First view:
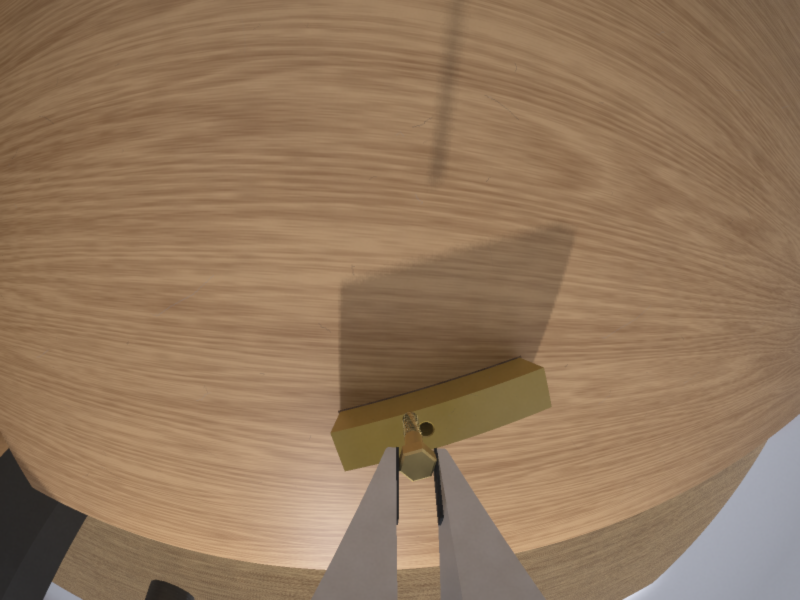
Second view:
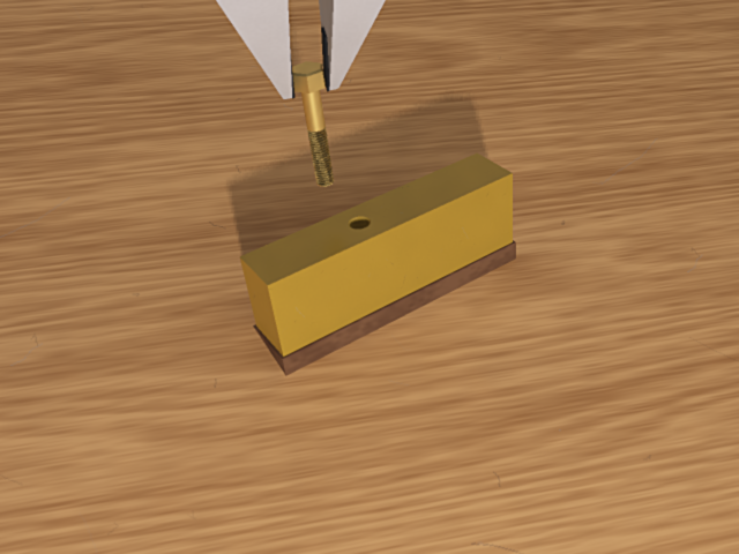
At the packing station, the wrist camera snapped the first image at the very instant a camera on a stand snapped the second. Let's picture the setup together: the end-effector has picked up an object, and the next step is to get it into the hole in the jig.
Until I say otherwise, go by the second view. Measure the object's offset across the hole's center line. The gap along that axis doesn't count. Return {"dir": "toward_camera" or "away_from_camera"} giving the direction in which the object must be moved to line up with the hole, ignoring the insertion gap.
{"dir": "toward_camera"}

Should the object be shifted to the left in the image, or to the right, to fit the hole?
It should be shifted to the right.
